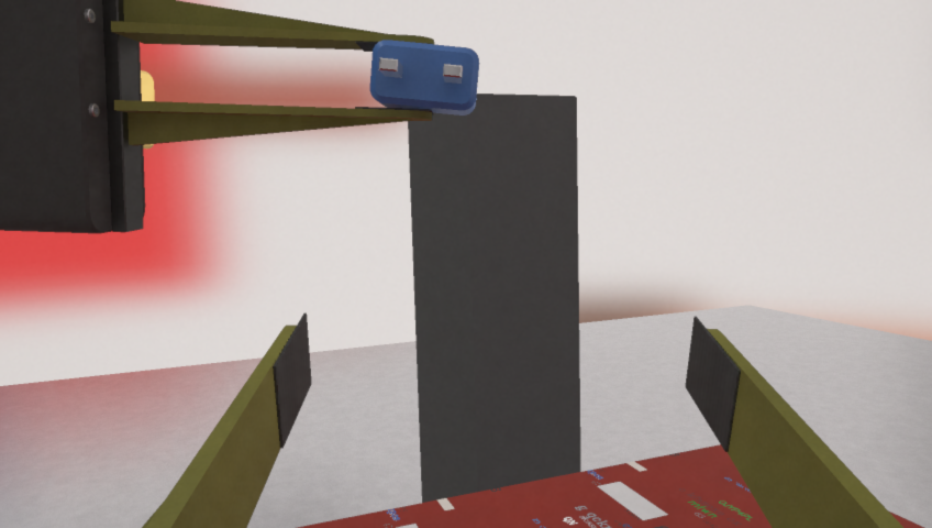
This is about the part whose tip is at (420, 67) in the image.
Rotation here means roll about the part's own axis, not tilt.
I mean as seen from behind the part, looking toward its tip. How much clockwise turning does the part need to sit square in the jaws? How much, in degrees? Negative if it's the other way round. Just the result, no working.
+4
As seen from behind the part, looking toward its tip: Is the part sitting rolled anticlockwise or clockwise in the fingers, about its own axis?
anticlockwise
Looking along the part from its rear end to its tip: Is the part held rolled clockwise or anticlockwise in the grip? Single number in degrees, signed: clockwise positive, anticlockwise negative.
-4
